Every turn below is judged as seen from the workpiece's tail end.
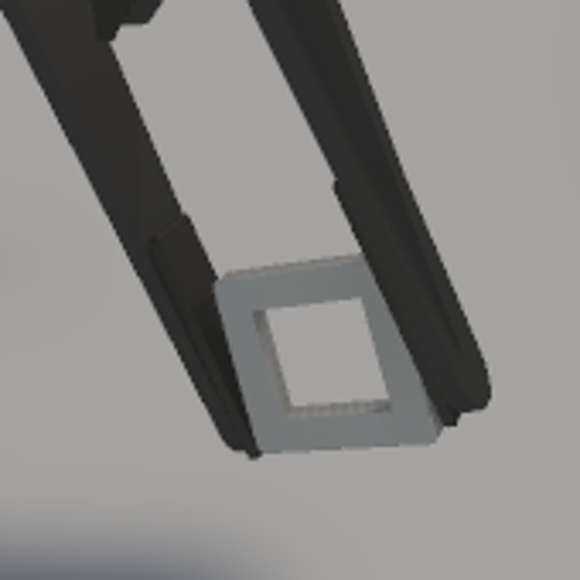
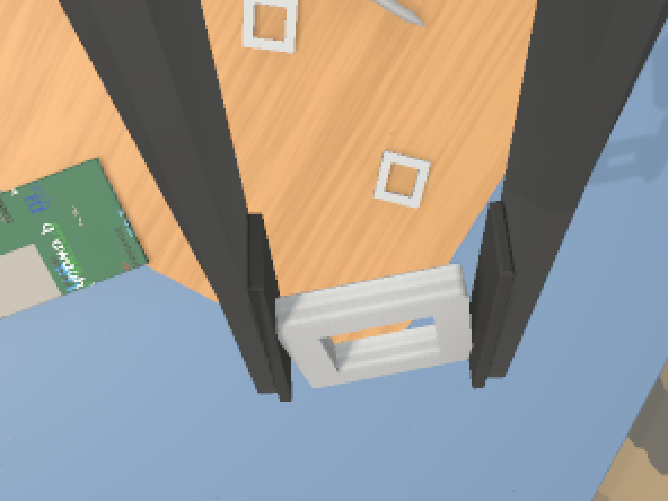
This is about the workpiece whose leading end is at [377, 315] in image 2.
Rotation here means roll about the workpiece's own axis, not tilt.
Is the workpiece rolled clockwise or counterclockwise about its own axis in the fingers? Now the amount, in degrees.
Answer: 7.6° counterclockwise
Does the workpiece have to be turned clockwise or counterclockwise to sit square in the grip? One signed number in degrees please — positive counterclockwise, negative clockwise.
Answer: -7.6
